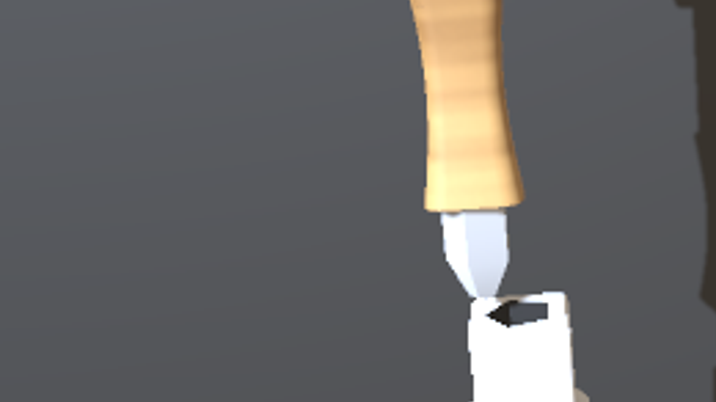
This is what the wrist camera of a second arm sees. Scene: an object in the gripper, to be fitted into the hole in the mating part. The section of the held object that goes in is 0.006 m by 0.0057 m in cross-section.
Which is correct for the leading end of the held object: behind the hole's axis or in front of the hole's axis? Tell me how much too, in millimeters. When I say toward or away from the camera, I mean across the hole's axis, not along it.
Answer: Behind, 0.6 mm

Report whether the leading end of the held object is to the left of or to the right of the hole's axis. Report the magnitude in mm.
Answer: Left, 3.1 mm

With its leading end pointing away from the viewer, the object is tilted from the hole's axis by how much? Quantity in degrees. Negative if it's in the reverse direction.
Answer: -3

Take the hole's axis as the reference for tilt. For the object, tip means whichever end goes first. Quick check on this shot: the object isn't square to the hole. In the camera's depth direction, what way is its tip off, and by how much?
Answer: Toward the camera, 3°

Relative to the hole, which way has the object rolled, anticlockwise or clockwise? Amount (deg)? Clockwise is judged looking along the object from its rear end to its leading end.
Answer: 0 degrees
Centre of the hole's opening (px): (519, 312)
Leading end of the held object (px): (483, 294)
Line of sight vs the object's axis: 70 degrees
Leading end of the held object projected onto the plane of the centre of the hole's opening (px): (485, 313)
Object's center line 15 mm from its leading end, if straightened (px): (467, 138)
